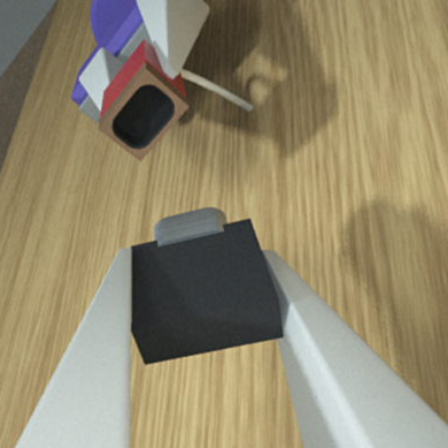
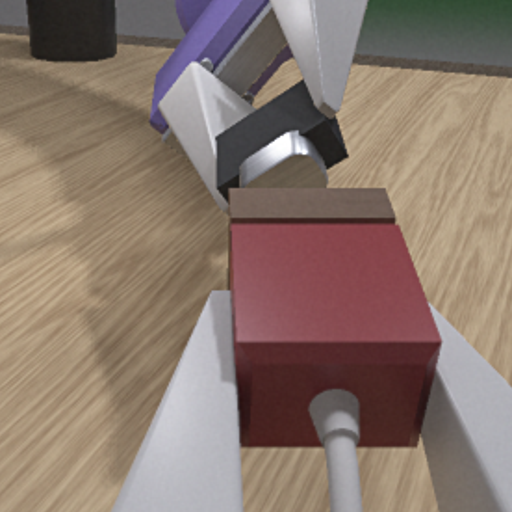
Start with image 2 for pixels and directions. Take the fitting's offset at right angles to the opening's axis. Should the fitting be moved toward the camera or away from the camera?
toward the camera
